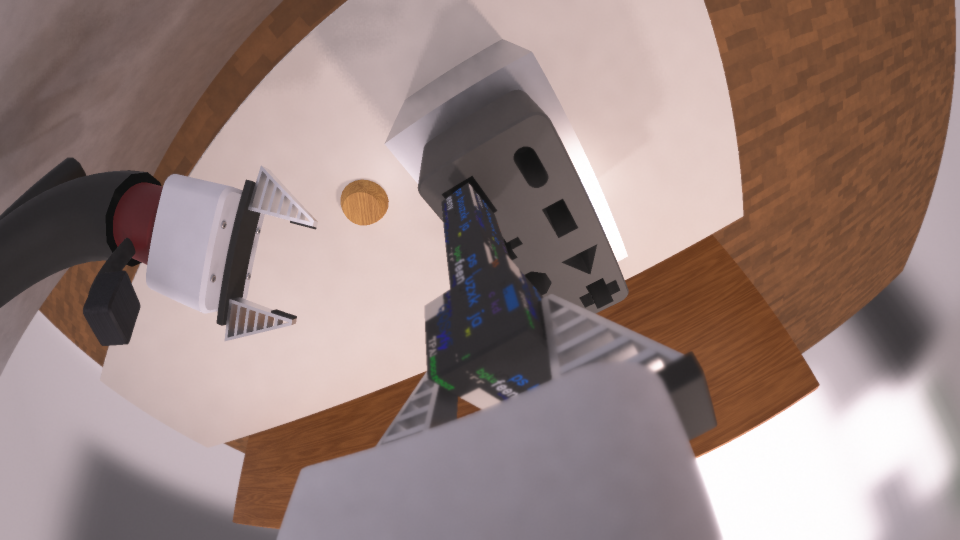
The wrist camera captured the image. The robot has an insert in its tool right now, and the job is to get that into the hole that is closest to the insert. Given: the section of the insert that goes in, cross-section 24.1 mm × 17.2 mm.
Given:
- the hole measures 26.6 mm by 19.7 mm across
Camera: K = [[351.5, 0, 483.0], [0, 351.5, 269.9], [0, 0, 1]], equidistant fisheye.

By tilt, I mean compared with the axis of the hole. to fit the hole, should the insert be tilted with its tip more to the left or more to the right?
right

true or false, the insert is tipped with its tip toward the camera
false

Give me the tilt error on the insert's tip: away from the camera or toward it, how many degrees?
Away from the camera, 2°

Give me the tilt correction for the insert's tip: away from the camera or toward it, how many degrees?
Toward the camera, 2°

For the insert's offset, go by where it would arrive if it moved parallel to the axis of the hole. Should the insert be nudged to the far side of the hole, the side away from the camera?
Yes

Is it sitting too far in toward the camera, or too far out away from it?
Too far in toward the camera

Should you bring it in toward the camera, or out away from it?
Out away from it

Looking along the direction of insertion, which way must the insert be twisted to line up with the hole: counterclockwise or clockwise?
clockwise

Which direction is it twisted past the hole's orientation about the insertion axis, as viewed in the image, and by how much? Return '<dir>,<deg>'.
counterclockwise,3

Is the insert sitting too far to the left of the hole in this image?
Yes
